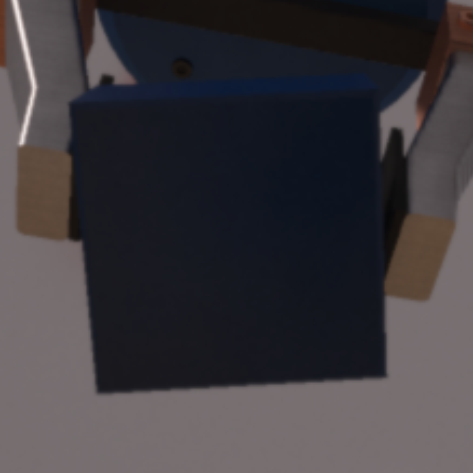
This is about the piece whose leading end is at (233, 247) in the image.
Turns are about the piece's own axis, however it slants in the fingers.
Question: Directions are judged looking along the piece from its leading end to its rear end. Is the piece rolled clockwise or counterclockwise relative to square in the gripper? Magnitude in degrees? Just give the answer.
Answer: Counterclockwise, 13 degrees
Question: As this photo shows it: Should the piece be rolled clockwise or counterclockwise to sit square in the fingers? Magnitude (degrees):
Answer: Clockwise, 13 degrees
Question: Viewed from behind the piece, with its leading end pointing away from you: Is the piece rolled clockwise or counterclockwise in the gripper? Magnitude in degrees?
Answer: Clockwise, 13 degrees
